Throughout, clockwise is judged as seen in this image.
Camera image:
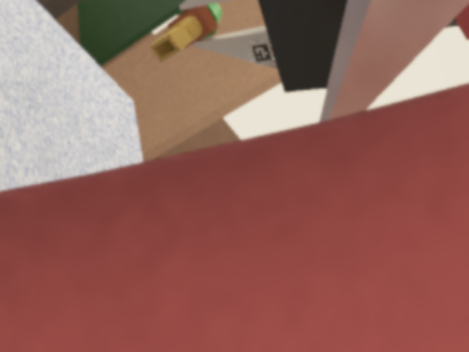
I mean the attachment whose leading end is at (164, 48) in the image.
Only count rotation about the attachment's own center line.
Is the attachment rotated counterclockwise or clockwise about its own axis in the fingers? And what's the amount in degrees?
counterclockwise, 16°
